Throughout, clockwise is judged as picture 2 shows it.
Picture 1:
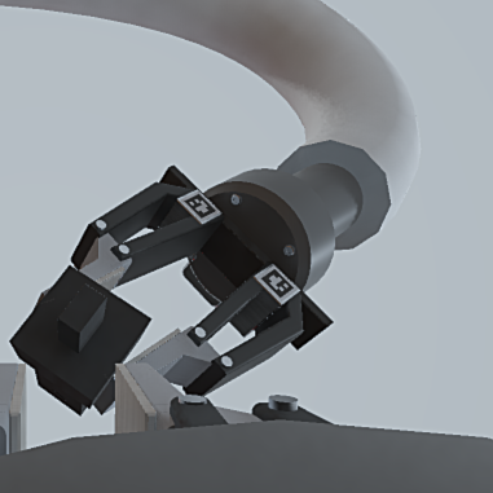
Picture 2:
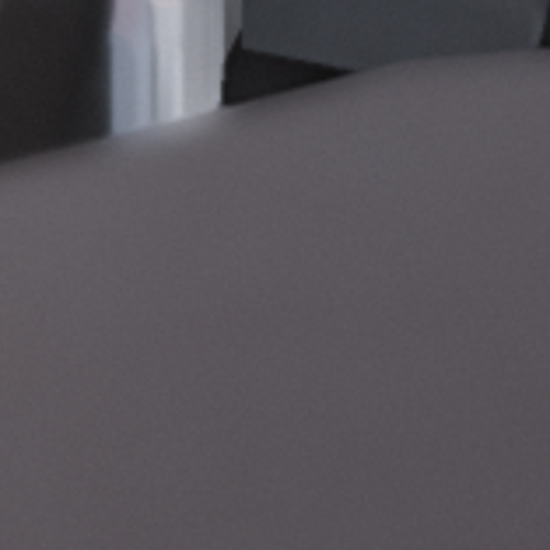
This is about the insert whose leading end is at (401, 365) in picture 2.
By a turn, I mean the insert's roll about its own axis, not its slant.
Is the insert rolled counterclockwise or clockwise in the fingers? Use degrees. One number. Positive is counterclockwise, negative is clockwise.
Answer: -16

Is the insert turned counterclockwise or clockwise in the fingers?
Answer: clockwise

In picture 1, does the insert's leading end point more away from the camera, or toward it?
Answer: toward

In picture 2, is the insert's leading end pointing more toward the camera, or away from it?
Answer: away
